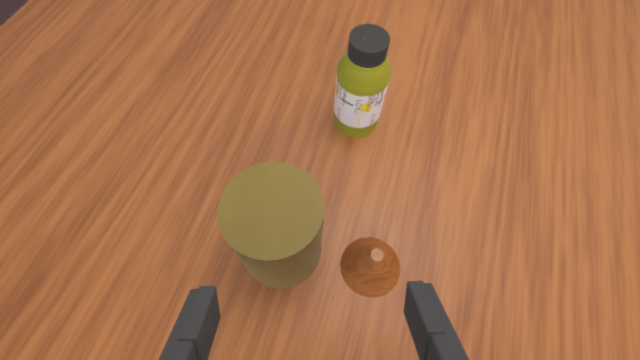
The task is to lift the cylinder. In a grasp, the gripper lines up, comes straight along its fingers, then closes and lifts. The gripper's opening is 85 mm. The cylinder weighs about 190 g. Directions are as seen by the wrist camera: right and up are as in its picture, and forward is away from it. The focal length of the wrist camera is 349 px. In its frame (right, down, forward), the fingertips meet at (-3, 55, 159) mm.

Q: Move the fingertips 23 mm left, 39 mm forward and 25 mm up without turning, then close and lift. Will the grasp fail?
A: No
